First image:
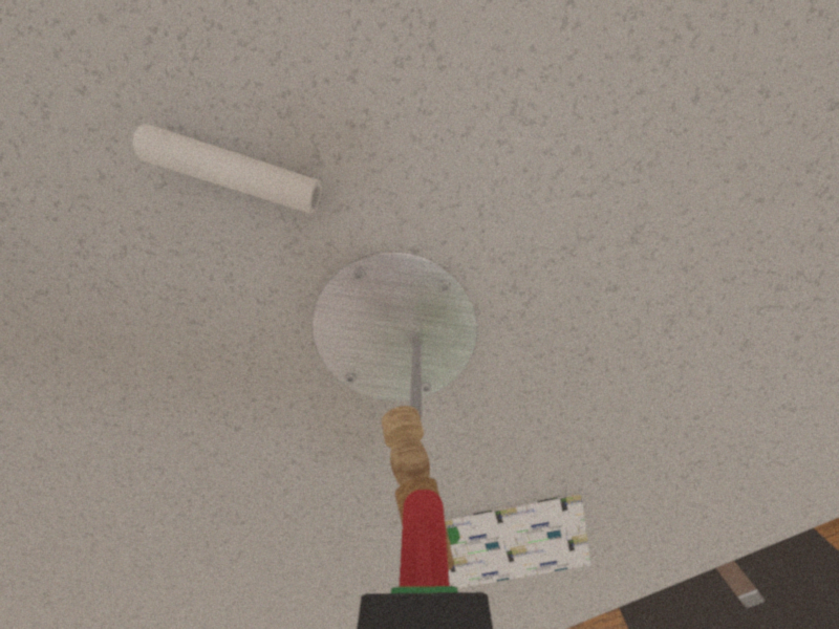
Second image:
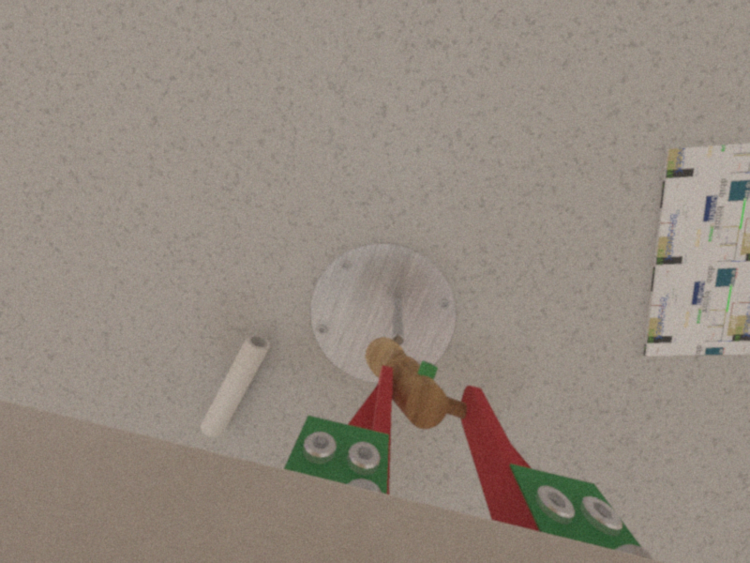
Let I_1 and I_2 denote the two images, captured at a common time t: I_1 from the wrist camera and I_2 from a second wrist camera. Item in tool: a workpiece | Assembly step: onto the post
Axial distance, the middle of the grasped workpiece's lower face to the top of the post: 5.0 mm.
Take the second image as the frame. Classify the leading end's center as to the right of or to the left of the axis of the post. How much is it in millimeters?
Left, 6.5 mm
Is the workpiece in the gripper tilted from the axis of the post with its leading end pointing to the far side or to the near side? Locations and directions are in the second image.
Far side
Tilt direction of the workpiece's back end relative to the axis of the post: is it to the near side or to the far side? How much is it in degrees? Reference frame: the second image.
Near side, 11°
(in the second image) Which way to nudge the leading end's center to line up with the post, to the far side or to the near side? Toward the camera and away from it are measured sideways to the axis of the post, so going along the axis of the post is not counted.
Near side
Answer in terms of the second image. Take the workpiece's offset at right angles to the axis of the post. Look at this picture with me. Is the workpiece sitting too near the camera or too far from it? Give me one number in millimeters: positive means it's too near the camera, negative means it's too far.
-5.0 mm
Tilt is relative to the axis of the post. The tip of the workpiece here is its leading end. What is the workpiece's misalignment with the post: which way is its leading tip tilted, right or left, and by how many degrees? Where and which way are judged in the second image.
Left, 16 degrees
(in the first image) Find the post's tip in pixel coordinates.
(415, 419)
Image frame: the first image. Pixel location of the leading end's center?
(400, 417)
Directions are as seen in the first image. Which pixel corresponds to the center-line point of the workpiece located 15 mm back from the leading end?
(407, 451)
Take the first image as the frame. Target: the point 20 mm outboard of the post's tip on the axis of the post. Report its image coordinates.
(414, 457)
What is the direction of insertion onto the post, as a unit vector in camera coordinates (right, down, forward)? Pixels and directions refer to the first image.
[0.00, -0.38, 0.93]
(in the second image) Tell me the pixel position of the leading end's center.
(382, 354)
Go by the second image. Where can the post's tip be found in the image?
(398, 340)
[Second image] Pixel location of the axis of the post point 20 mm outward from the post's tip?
(398, 361)
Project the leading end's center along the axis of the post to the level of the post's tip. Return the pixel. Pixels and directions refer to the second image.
(383, 349)
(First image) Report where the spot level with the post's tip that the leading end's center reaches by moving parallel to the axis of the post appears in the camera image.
(400, 409)
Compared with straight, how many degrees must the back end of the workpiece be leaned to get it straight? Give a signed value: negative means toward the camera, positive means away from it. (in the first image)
-13°
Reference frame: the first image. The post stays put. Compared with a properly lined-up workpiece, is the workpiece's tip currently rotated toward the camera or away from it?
The tip is rotated 13° toward the camera.
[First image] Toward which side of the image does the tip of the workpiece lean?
Left
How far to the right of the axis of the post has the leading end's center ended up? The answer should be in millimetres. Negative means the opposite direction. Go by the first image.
-6.4
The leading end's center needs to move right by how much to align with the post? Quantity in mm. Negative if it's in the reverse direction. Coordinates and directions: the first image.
+6.4
